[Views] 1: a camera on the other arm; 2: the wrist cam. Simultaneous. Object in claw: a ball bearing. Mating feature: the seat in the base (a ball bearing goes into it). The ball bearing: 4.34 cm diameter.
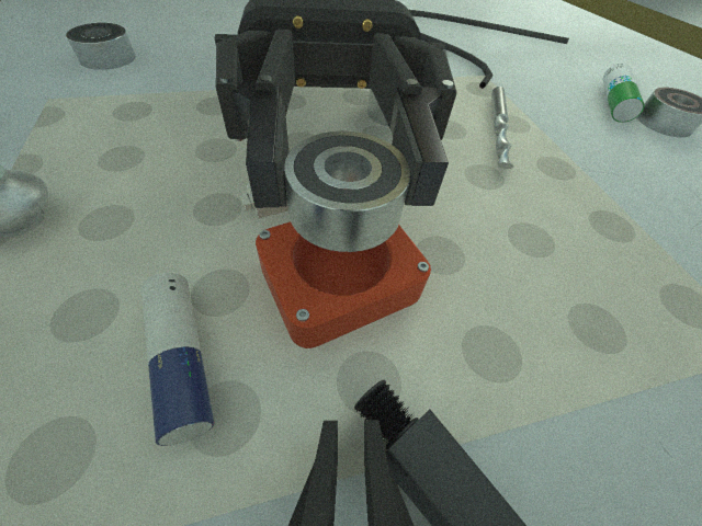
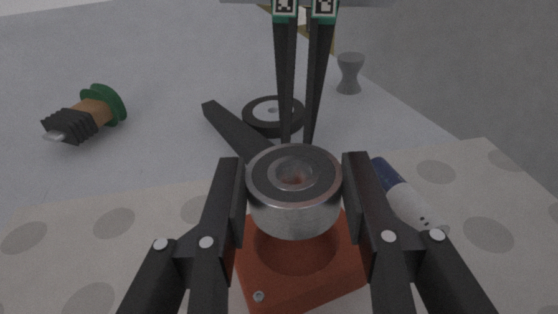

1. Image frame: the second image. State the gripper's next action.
It's lined up and straight, so guide it straight in.
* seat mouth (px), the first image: [341, 252]
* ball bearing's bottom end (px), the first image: [345, 208]
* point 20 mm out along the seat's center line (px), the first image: [344, 221]
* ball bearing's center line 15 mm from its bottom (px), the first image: [347, 177]
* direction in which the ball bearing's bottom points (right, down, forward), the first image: [-0.07, 0.61, 0.79]
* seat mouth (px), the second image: [296, 237]
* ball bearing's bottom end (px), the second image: [294, 202]
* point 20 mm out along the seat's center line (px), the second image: [295, 212]
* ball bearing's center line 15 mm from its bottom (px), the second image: [293, 179]
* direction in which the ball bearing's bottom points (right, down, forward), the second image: [0.06, 0.78, 0.63]
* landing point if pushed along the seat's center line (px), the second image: [296, 237]
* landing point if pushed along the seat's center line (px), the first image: [341, 252]
